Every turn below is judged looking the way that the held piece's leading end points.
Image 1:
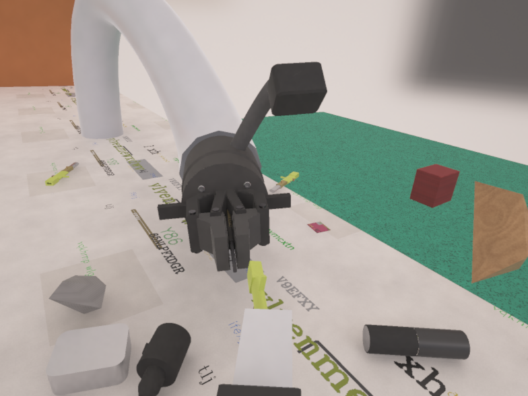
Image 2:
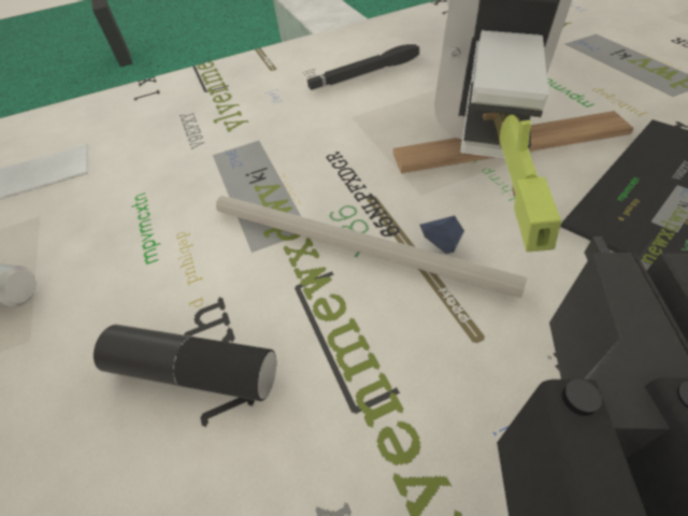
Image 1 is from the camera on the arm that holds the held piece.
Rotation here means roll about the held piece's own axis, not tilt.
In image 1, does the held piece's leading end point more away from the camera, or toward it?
Away

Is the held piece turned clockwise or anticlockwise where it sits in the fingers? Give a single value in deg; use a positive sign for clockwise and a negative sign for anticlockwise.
11
